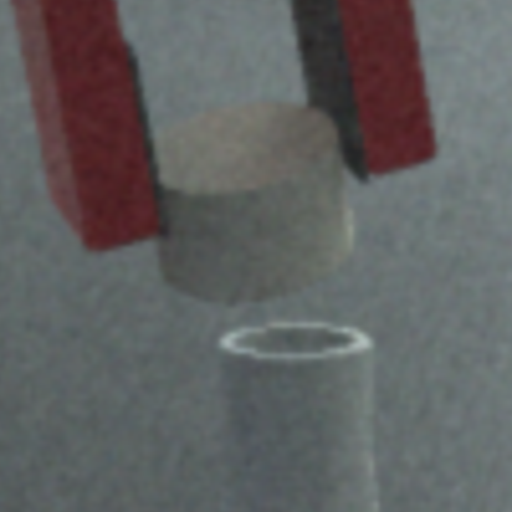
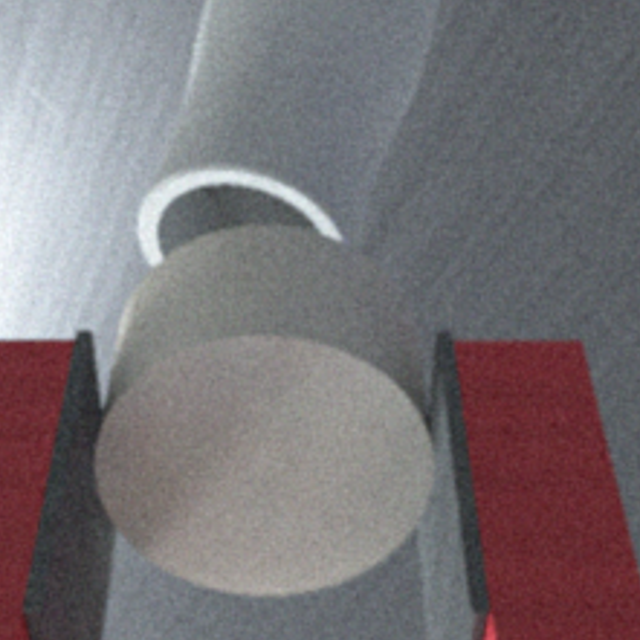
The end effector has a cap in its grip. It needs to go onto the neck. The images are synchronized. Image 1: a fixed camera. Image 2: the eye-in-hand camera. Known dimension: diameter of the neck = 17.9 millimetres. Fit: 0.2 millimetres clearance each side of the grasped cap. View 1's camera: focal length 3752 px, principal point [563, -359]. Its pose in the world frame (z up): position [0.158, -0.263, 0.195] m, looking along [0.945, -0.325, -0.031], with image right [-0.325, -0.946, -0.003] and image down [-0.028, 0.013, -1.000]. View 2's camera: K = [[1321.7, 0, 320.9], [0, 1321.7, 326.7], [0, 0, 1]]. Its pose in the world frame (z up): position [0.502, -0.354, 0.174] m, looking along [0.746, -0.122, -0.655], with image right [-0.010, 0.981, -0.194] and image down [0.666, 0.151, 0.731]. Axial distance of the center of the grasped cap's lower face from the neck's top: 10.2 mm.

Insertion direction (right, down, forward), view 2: [0.19, -0.73, 0.65]
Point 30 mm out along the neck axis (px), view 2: [138, 564]
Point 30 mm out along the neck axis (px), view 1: [292, 83]
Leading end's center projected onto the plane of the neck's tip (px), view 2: [296, 258]
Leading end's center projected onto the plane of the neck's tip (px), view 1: [257, 343]
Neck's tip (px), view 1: [294, 340]
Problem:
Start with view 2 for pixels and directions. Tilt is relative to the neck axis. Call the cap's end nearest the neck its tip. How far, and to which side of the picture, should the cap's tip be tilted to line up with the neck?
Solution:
8° to the right
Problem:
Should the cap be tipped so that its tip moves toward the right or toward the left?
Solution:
Its tip should move toward the right.
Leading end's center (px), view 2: [268, 352]
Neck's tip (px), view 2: [243, 251]
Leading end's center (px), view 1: [257, 255]
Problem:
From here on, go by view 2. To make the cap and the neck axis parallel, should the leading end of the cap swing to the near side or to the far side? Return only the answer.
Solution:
Near side
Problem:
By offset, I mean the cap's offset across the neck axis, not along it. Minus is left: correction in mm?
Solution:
-4.3 mm
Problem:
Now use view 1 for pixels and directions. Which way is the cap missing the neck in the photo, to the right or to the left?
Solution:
It's missing it to the left.
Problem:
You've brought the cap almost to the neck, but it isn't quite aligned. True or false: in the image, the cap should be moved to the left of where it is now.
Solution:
False
